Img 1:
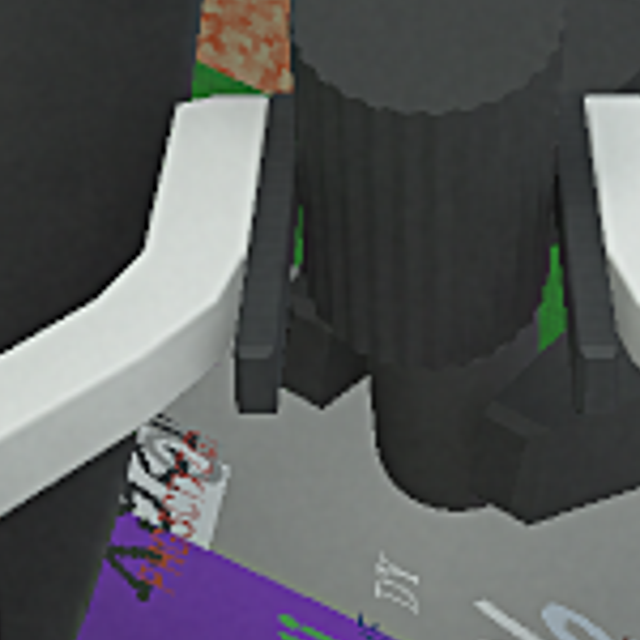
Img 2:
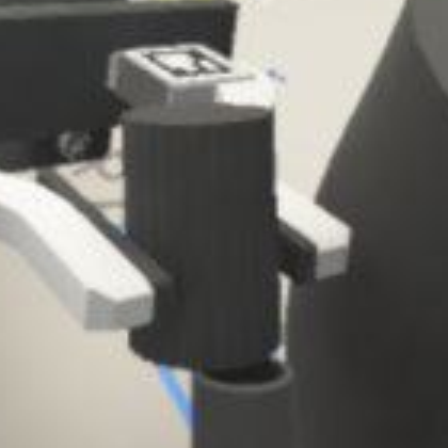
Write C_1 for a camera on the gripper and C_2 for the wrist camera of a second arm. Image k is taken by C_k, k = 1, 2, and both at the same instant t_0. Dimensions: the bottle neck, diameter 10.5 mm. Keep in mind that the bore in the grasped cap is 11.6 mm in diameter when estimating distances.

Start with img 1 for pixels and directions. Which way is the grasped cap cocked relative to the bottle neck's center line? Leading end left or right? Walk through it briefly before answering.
Leading end at (426, 264)
20 mm back along its center line: (426, 62)
If it were straight, that would be at (411, 66)
The difference has a component of 15.9 px right
At about 16.09 px/mm, that's 15.9 / 16.09 = 1.0 mm
Its back end leans asin(1.0 / 20) = 3° that way, so its leading end points left
Final answer: left
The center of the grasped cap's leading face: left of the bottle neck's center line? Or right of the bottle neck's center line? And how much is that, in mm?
left, 1.5 mm
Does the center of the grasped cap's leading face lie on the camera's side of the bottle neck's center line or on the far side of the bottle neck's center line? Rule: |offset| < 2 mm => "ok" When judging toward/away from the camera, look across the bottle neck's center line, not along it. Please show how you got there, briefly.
Img 1: leading end at (426, 264), bottle neck at (441, 178)
Img 2: leading end at (205, 340), bottle neck at (242, 369)
Let g be the gap along the axis, d the offset away from img 1's camera, and s the offset to the right in img 1
s ≈ -1.5 mm
In img 1 it looks -5.7 mm out along the axis: 0.63 g + 0.77 d + 0.01 s = -5.7
In img 2 it looks 2.8 mm out along the axis: 0.94 g - 0.25 d - 0.22 s = 2.8
Solving: g = 0.5 mm, d = -7.8 mm
Final answer: camera's side
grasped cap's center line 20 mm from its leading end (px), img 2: (198, 154)
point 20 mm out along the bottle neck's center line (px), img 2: (241, 169)
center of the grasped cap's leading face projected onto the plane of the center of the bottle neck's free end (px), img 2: (205, 345)
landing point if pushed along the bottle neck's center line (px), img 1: (427, 270)
